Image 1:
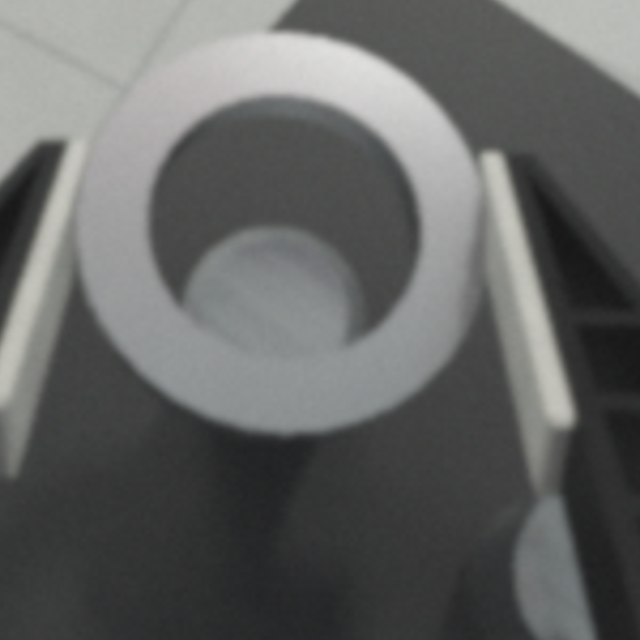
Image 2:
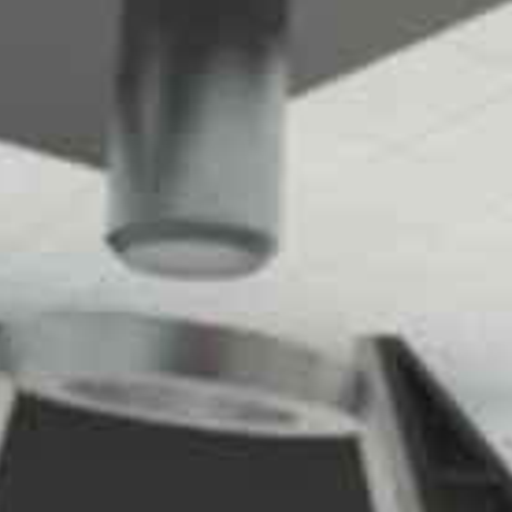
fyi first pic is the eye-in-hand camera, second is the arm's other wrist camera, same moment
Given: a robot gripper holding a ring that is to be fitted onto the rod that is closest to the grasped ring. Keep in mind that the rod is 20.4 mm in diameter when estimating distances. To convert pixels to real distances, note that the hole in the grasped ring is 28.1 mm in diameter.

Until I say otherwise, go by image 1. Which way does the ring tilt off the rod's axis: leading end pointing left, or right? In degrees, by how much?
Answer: left, 5 deg

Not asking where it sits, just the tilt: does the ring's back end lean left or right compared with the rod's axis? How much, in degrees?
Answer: right, 5 deg

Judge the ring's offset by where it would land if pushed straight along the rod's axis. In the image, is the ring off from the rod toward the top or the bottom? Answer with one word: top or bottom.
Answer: top

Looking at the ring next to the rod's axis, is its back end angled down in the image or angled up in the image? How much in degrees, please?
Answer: up, 1 deg
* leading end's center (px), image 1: [279, 238]
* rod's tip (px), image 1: [274, 310]
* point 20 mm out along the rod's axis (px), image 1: [279, 263]
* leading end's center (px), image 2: [186, 354]
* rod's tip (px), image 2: [192, 262]
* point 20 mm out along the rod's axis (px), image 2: [183, 437]
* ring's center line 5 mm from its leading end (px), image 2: [180, 396]
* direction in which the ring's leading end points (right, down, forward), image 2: [0.14, -0.97, 0.20]
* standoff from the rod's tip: 10 mm
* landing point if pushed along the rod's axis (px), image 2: [190, 275]
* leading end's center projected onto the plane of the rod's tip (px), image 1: [276, 262]
